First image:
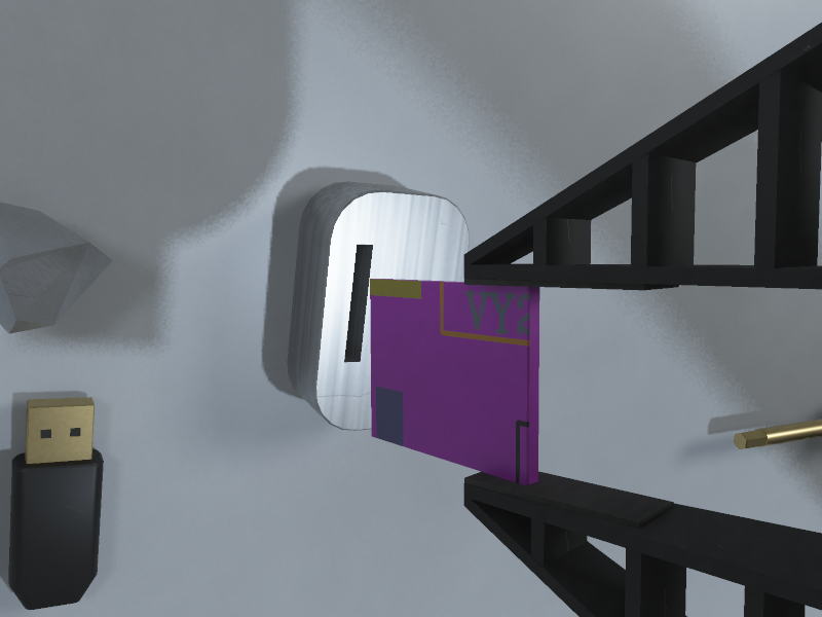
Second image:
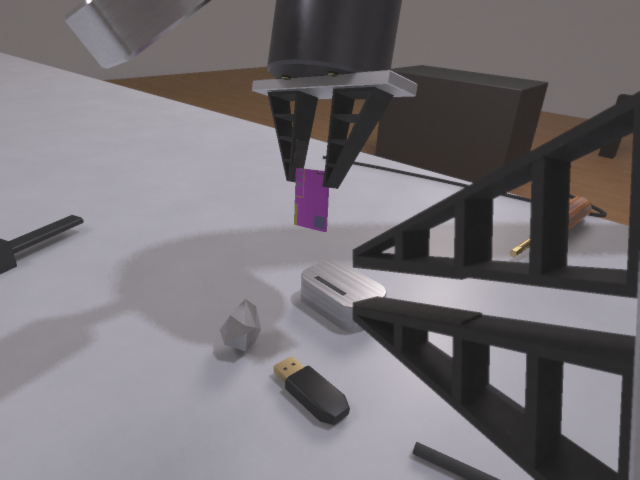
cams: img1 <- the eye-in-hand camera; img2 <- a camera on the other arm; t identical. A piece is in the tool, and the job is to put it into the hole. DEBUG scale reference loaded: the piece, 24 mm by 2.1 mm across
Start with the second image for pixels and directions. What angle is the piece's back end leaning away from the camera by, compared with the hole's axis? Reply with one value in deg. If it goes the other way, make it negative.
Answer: 14.6

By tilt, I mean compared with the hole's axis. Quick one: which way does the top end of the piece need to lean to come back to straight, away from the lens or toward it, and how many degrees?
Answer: Toward the lens, 14.6°

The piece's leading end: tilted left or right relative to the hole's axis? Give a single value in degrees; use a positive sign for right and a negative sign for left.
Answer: 0.6

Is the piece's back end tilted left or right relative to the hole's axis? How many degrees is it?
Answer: 0.6° left

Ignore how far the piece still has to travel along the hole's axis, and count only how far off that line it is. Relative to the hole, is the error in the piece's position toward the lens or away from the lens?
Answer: Toward the lens

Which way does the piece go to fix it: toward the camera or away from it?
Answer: Away from the camera, 10 mm.

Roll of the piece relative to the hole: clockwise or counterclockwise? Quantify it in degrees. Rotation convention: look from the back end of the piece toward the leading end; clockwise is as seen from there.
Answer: 1.6° counterclockwise
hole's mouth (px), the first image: (358, 304)
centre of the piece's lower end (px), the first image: (375, 357)
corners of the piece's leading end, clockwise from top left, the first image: (369, 278), (380, 278), (381, 434), (370, 436)
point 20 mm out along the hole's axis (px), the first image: (402, 329)
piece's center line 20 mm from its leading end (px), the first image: (465, 373)
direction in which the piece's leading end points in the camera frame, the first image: [-0.63, -0.06, 0.78]
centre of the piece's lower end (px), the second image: (309, 228)
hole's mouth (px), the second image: (330, 285)
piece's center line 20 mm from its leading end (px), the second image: (311, 192)
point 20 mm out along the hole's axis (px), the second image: (332, 257)
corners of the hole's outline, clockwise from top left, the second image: (313, 277), (318, 275), (347, 293), (342, 295)
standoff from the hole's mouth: 43 mm
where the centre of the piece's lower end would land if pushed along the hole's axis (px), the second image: (306, 293)
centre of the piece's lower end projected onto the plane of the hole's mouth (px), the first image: (282, 293)
